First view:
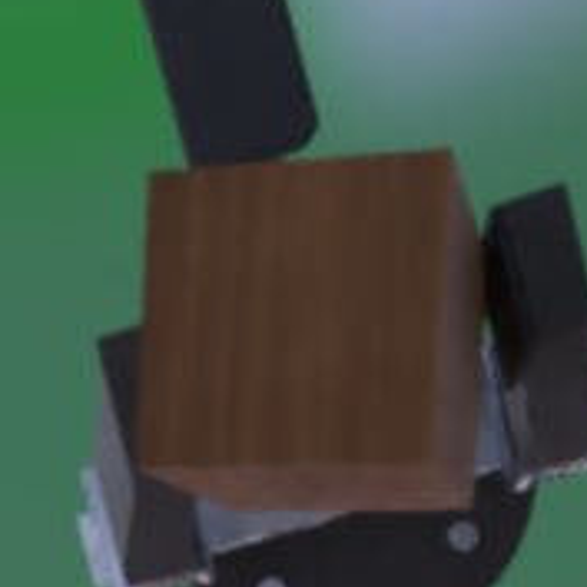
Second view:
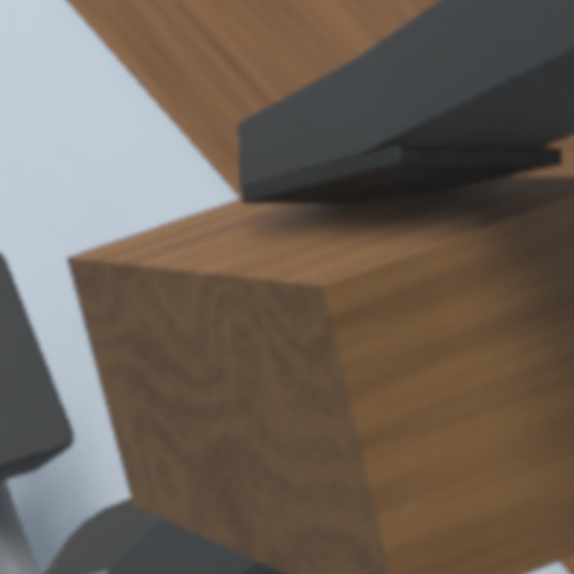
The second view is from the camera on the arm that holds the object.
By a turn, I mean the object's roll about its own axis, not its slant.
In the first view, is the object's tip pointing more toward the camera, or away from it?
toward
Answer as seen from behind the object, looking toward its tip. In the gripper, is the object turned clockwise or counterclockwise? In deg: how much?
counterclockwise, 17°
